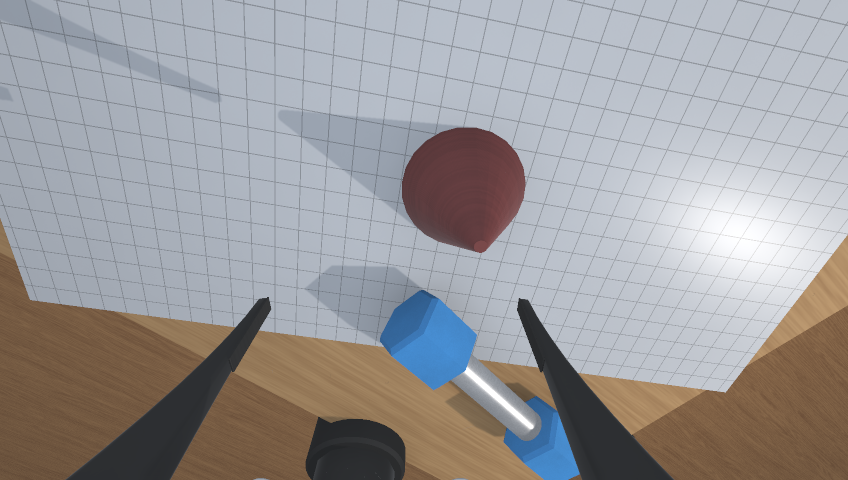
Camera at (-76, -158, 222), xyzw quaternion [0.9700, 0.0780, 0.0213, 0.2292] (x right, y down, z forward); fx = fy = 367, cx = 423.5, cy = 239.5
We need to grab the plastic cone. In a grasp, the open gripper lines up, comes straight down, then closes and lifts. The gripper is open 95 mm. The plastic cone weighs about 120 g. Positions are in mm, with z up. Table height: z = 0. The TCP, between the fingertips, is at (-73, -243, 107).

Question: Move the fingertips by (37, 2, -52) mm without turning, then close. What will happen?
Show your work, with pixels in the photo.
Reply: Open fingertips: (380, 248) and (564, 249)
Their height above the table: 55 mm
Way in: clear.
The fingers overlap it by 7 mm from their tips.
They meet a corner or a slope.
That's too steep for friction to hold.
Answer: It slips out as the fingers close.
